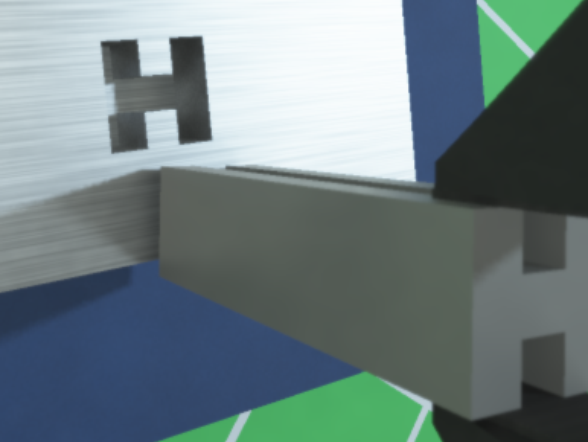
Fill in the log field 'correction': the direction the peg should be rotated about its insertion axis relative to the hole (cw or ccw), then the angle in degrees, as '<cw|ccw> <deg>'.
ccw 7

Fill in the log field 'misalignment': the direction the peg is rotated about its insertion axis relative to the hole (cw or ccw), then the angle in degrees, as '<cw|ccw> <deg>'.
cw 7

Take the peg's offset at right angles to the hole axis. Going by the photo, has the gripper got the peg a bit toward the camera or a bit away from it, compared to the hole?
A bit away from the camera, 11.3 mm.

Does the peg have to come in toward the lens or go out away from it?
in

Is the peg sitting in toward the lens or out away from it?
out

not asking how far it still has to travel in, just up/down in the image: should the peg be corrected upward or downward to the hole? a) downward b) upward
b

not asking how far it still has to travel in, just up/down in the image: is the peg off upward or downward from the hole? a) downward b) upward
a

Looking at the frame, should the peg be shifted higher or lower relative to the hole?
Higher
